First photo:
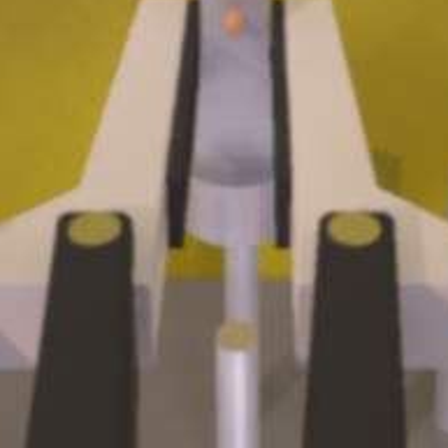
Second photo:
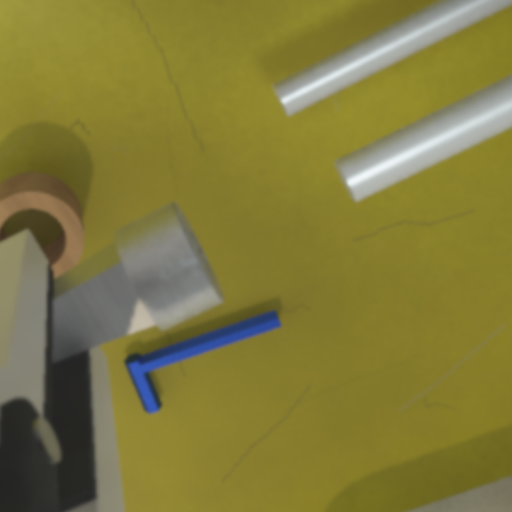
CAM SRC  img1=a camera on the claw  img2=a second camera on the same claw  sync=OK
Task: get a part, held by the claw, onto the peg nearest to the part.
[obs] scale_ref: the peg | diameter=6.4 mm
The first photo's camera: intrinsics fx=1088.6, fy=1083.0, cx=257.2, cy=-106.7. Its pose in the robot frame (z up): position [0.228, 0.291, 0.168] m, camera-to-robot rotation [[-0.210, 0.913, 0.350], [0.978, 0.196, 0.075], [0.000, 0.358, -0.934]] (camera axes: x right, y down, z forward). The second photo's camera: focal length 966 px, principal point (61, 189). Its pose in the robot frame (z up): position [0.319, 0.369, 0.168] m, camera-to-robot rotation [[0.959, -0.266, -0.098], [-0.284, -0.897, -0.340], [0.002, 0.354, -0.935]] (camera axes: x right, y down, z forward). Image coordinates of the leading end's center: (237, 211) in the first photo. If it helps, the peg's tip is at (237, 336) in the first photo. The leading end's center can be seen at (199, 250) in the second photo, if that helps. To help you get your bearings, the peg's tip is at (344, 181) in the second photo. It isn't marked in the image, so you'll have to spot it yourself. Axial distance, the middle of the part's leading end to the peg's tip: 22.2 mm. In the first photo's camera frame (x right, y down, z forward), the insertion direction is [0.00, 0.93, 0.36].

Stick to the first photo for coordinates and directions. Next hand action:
It's lined up and straight, so guide it straight on.
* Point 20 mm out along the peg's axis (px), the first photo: (236, 223)
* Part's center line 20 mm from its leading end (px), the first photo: (235, 86)
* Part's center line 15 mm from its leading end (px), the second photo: (106, 296)
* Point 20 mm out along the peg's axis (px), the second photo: (213, 245)
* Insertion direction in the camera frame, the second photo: [0.88, -0.45, -0.17]
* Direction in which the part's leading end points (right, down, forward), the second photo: [0.88, -0.45, -0.17]
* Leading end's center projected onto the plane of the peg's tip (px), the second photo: (344, 180)
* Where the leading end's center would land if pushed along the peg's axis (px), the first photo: (238, 336)
